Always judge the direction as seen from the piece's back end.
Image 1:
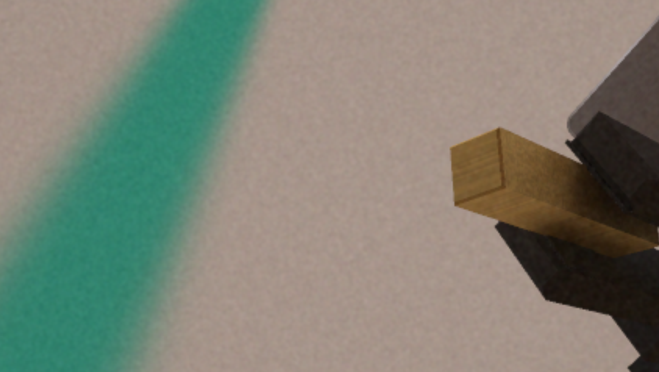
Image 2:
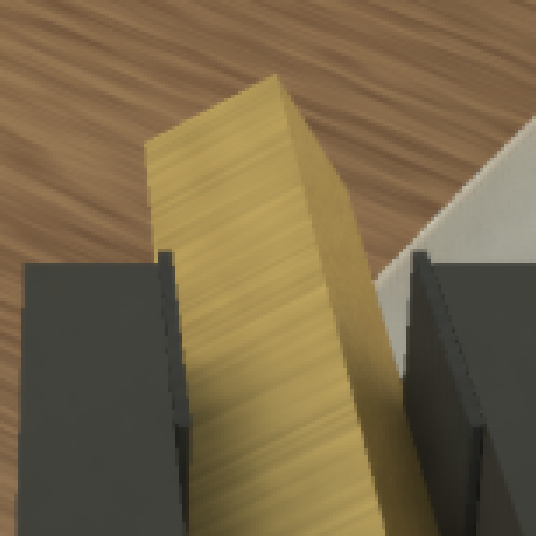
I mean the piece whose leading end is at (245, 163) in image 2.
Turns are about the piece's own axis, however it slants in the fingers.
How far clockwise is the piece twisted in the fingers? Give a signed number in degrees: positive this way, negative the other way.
-31
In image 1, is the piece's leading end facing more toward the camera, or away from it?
toward
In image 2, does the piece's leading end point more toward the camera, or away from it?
away
